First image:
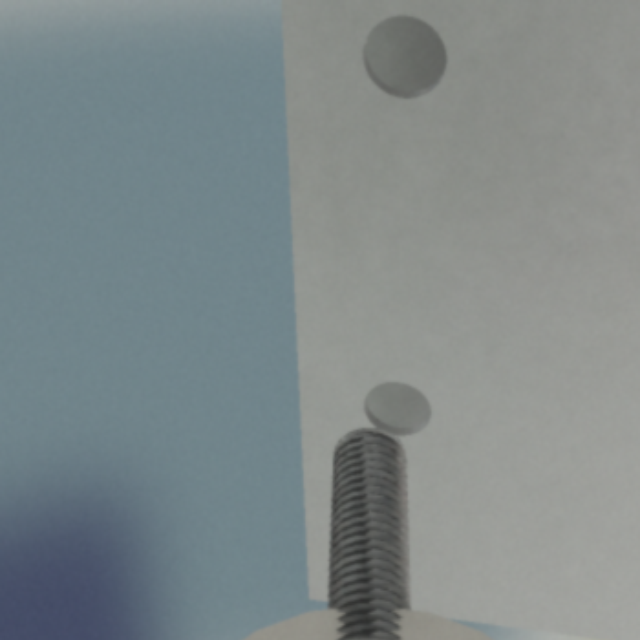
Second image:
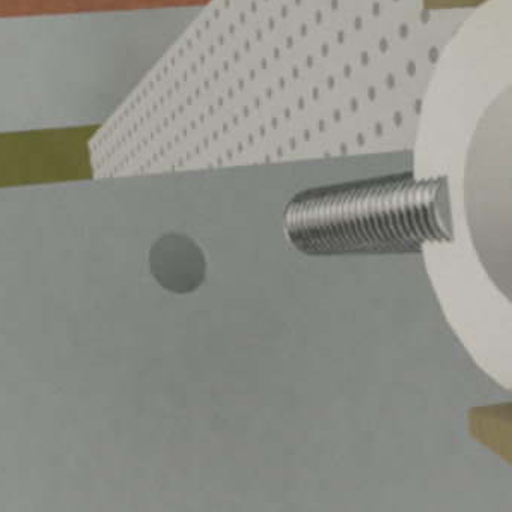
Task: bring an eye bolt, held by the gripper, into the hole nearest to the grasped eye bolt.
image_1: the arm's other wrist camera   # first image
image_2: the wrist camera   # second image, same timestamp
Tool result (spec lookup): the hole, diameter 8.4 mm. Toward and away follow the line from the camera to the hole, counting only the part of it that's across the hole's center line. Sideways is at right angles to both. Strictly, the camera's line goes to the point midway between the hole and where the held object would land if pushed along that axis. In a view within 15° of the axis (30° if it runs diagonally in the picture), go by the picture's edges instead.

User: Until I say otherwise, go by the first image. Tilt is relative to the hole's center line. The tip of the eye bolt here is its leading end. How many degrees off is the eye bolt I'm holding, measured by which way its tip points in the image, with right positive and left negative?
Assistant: -10°
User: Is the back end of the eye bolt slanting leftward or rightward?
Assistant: It slants rightward.
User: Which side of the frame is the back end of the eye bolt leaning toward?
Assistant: Right
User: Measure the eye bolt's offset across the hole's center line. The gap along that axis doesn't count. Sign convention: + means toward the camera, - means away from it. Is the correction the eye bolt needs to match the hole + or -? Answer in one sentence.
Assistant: The correction is -.
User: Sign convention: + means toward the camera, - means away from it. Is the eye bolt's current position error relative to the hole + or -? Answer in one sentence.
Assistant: The error is +.
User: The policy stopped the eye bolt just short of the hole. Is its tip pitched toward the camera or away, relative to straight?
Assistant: Its tip is pitched away from the camera.
